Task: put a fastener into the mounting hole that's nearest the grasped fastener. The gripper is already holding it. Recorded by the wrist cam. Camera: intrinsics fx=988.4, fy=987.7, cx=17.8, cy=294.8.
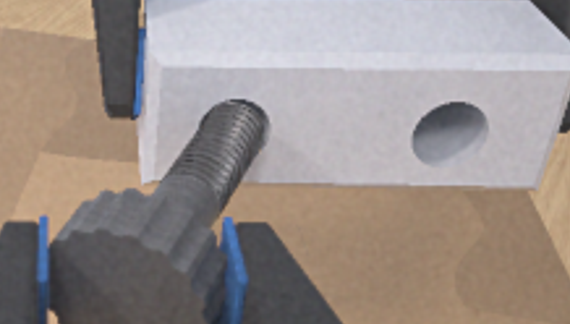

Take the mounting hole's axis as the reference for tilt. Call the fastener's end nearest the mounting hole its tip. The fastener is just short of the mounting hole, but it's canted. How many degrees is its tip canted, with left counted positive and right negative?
-26°
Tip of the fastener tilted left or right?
Right
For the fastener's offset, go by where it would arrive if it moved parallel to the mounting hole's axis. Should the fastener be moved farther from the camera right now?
Yes
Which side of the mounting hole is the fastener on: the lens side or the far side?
the lens side
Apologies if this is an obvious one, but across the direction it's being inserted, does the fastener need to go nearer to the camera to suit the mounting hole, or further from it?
further
